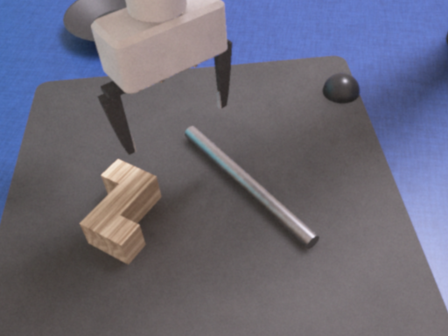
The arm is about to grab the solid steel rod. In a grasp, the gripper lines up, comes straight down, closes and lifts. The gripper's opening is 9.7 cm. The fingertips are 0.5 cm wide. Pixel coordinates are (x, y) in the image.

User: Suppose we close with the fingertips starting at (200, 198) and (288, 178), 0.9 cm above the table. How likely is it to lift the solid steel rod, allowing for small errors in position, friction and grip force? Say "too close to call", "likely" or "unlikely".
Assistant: too close to call
